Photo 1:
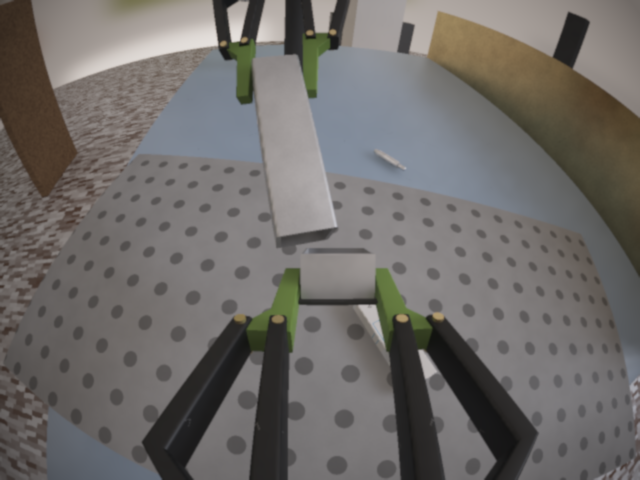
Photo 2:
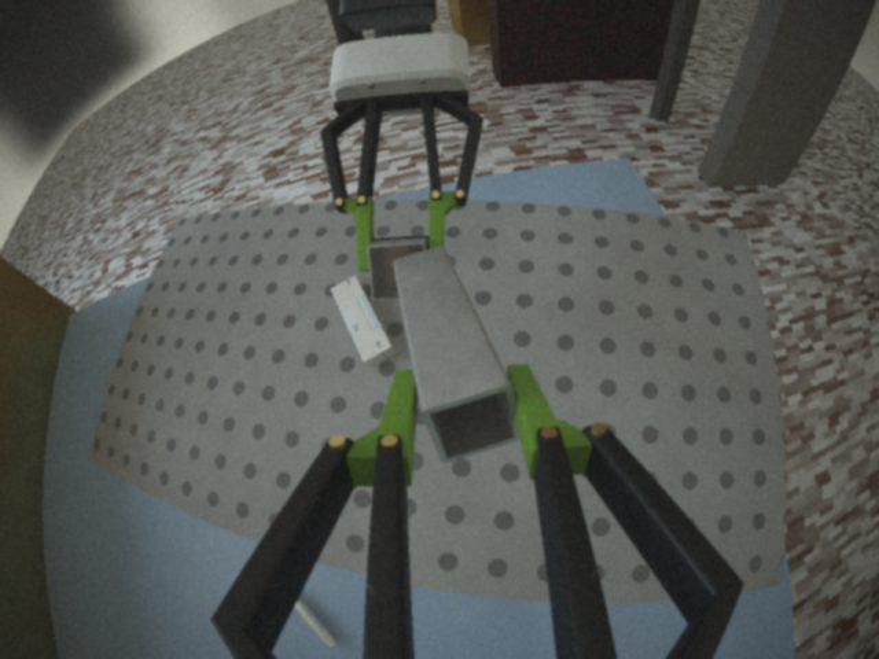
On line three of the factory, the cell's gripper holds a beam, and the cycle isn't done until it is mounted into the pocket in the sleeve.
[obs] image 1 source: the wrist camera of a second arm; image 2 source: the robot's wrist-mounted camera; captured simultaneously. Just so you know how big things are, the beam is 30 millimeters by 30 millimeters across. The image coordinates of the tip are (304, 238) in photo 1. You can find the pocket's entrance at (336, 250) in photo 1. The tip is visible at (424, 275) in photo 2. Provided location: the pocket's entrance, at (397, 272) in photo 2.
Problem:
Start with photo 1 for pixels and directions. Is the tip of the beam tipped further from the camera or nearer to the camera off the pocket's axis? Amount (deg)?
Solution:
14° nearer
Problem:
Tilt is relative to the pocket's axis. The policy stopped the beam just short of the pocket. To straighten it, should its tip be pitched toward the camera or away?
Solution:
Its tip should be pitched away from the camera.
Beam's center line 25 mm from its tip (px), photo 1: (296, 193)
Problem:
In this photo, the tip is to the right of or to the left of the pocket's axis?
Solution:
Left
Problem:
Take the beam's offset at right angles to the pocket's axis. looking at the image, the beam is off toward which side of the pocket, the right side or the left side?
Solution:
the left side
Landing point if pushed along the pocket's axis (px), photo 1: (304, 250)
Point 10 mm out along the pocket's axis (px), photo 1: (336, 230)
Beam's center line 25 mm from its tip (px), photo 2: (431, 296)
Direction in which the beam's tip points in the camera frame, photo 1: [0.20, 0.97, -0.14]
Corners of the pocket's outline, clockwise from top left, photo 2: (369, 248), (422, 245), (425, 297), (374, 299)
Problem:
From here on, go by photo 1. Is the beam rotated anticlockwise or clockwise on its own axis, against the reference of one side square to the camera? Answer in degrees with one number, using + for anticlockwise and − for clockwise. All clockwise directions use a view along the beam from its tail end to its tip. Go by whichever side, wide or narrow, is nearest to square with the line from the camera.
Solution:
8
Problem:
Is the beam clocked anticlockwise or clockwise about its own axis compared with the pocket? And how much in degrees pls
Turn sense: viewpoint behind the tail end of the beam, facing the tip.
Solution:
12° anticlockwise
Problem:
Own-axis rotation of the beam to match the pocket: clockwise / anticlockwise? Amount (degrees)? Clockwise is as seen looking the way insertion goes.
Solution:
12° clockwise
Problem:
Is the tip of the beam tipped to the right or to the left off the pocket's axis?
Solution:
Right
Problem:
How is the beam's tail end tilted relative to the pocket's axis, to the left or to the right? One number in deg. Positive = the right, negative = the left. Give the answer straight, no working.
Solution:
-11
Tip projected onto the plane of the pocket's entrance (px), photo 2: (425, 273)
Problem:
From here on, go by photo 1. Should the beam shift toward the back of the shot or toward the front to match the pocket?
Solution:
Toward the front
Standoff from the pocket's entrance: 6.1 mm
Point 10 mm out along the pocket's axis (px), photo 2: (395, 276)
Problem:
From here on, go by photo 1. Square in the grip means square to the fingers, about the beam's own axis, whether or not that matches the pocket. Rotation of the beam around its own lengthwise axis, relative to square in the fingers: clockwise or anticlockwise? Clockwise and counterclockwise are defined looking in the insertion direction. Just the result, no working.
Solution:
Anticlockwise
